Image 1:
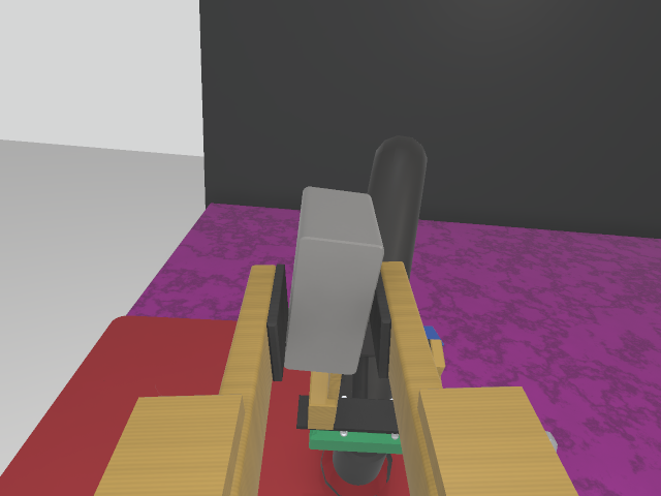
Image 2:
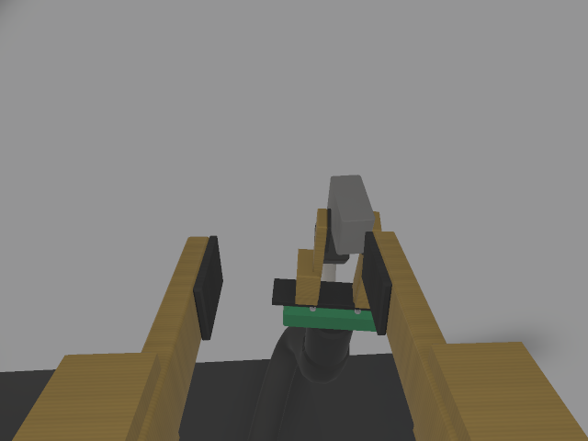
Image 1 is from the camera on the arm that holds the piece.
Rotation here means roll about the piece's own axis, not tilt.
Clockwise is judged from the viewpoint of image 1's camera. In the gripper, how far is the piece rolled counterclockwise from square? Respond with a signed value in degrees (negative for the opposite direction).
-9

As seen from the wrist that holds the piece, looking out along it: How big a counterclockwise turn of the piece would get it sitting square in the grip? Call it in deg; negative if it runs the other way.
9
